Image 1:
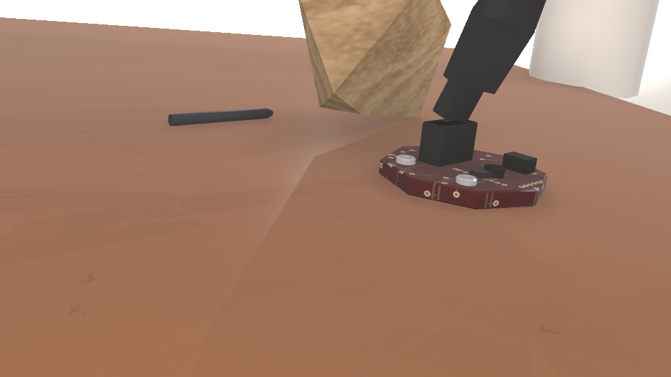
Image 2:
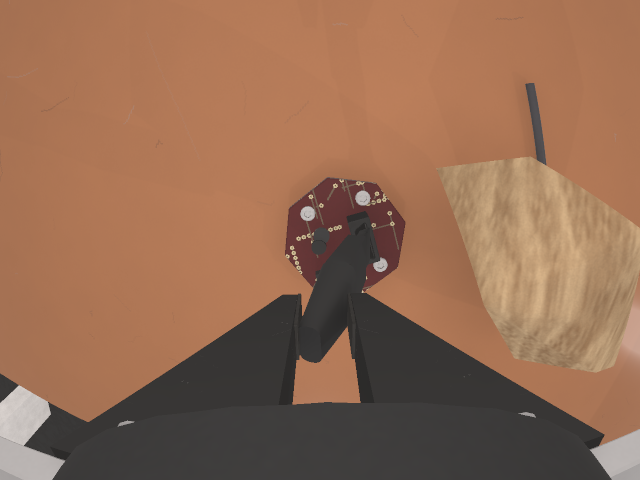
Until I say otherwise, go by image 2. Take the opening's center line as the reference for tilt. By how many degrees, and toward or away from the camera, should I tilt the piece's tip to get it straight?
4 degrees, away from the camera.
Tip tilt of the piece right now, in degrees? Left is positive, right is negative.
-21°
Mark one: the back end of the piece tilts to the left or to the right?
left
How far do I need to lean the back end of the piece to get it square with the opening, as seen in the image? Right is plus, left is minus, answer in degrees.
21°
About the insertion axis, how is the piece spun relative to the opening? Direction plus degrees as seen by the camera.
CW 15°
